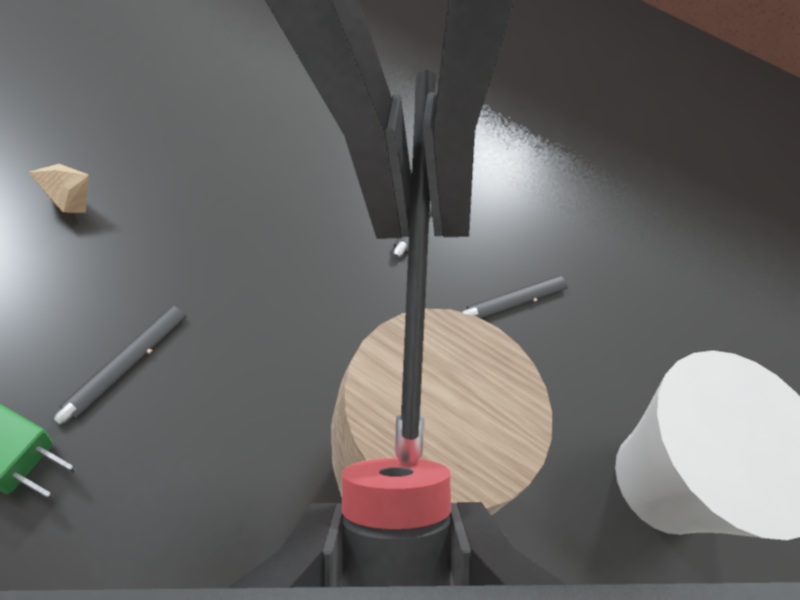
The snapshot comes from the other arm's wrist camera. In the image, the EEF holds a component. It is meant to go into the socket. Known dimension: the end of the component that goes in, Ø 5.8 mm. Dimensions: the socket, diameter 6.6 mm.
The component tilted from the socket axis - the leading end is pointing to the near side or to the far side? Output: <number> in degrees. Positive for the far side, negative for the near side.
+3
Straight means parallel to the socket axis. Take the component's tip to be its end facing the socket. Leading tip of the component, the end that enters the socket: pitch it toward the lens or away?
Toward the lens
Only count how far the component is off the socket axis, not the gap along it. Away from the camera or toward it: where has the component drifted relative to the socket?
Away from it
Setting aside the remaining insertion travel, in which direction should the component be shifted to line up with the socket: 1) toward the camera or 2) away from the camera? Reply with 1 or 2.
1
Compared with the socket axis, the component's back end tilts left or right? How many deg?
3 degrees right
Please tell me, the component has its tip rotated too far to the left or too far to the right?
Too far to the left.
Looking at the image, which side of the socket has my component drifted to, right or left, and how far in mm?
Right, 2.4 mm
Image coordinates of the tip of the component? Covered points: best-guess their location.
(408, 462)
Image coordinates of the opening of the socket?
(396, 471)
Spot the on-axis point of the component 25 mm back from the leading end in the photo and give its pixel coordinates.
(413, 338)
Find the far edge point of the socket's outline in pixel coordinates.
(396, 467)
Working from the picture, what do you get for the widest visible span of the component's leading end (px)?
18
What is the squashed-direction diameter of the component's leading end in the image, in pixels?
6
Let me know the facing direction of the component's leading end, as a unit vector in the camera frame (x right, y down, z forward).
[-0.04, 1.00, 0.06]
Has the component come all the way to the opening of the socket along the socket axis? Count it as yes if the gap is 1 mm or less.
yes
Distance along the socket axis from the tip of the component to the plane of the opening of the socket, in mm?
0.3 mm
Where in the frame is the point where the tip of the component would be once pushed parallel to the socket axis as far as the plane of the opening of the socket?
(408, 464)
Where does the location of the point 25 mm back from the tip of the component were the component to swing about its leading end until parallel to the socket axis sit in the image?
(407, 337)
